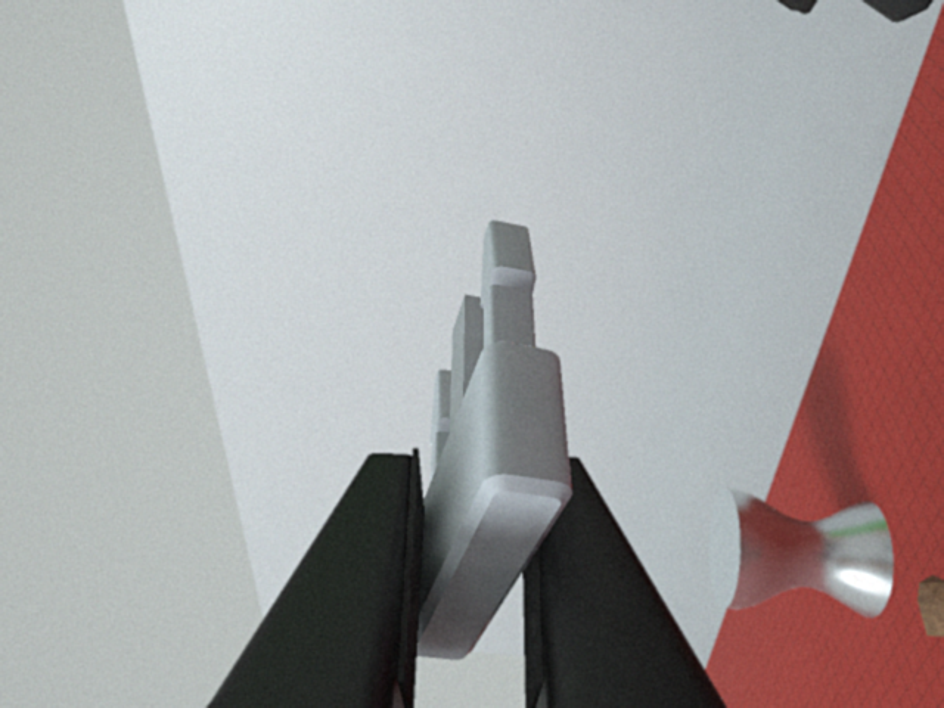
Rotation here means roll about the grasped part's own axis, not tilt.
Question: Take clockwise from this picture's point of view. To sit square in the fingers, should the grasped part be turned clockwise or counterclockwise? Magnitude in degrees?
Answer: Counterclockwise, 14°

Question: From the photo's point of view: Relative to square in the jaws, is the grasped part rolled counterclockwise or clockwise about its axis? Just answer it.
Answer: Clockwise

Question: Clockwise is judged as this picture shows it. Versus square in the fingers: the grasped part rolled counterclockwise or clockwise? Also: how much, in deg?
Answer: Clockwise, 14°

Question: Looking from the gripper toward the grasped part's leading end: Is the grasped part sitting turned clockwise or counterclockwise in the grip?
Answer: Clockwise
